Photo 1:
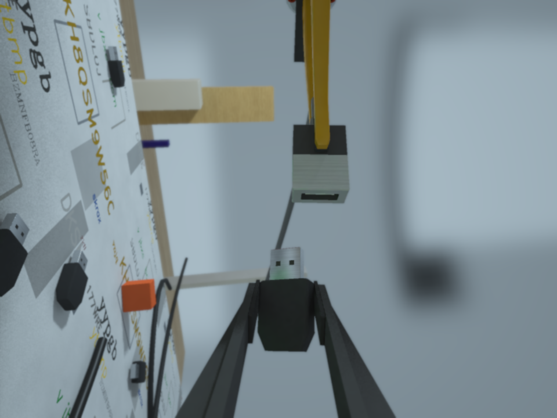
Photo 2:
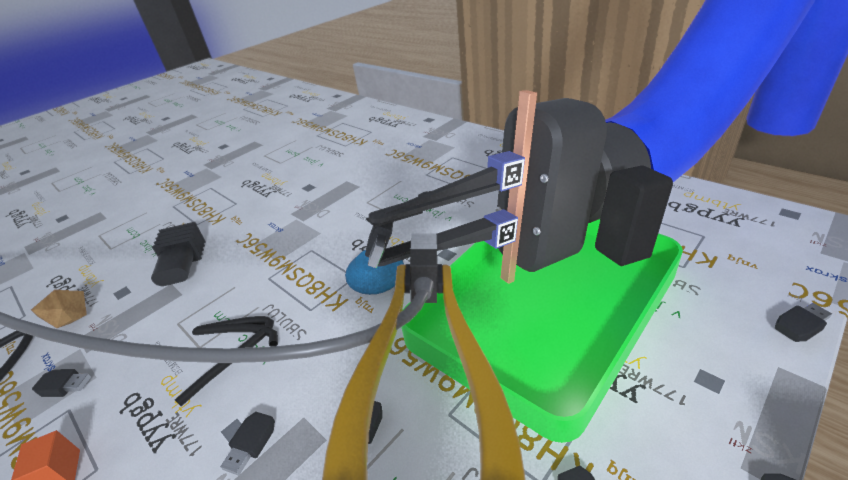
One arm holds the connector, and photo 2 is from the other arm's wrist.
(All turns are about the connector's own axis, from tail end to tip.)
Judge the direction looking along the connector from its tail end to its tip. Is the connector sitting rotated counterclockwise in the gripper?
yes
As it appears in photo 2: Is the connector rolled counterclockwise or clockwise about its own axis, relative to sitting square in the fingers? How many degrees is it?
21° clockwise
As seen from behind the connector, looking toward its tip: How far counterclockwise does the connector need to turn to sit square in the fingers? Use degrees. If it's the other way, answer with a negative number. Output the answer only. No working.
-21
